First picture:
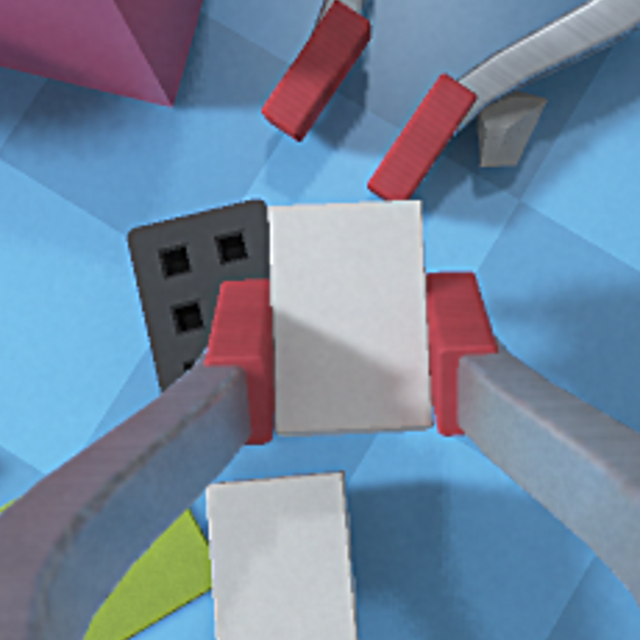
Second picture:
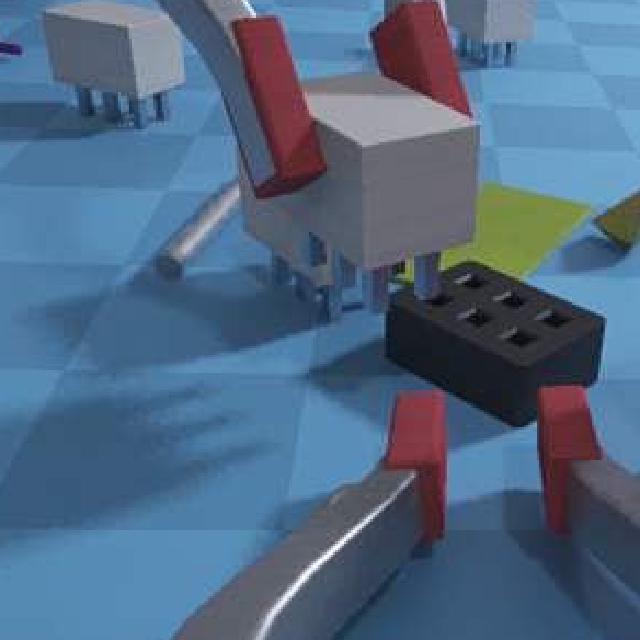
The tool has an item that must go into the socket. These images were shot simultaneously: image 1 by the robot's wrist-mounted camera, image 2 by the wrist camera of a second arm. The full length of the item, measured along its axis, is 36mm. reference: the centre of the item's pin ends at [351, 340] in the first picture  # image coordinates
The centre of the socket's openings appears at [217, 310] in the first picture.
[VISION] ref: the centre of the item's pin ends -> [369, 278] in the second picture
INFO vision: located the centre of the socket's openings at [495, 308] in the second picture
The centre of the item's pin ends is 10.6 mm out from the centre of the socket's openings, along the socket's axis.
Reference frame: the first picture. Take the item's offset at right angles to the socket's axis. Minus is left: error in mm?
27.5 mm
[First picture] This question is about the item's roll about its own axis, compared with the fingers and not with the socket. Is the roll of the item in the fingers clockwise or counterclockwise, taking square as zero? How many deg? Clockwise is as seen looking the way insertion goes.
0°
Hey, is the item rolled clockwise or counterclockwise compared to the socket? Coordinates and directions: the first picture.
Clockwise
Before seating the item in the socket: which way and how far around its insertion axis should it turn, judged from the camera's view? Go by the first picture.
counterclockwise 11°
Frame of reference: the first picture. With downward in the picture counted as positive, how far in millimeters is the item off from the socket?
+7.3 mm
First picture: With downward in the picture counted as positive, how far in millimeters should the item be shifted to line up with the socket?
-7.3 mm
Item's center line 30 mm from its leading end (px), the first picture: [350, 319]
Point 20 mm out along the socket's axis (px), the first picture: [202, 296]
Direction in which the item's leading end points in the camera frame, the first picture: [0.00, 0.14, 0.99]
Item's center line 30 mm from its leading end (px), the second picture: [367, 135]
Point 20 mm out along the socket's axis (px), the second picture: [500, 224]
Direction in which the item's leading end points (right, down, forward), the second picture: [-0.07, 0.82, 0.57]
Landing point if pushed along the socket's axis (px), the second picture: [369, 323]
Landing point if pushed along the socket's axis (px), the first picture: [351, 345]
